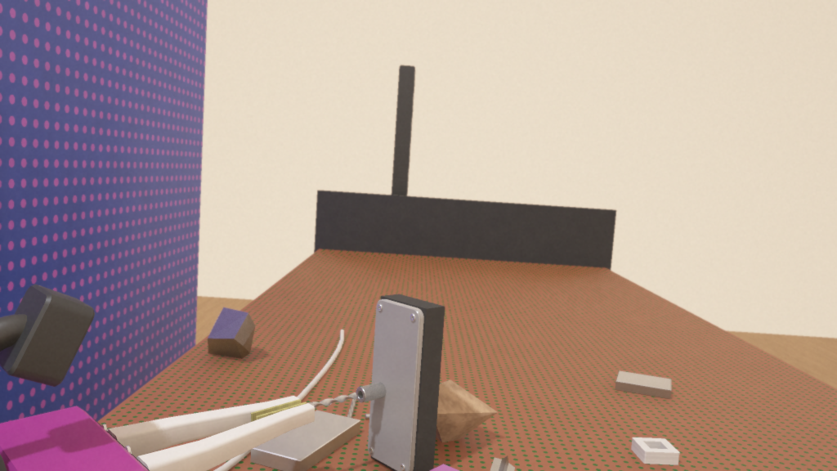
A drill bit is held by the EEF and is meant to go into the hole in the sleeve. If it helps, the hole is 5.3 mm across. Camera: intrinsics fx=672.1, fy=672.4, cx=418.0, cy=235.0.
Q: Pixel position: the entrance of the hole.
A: (360, 394)
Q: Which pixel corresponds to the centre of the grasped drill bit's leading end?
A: (355, 395)
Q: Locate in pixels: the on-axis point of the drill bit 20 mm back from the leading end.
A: (331, 401)
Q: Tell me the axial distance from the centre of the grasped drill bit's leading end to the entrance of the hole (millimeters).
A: 3.8
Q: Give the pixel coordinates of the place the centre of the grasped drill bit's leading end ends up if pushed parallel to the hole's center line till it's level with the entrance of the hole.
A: (360, 394)
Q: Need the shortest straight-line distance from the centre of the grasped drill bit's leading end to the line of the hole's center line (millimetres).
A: 0.1
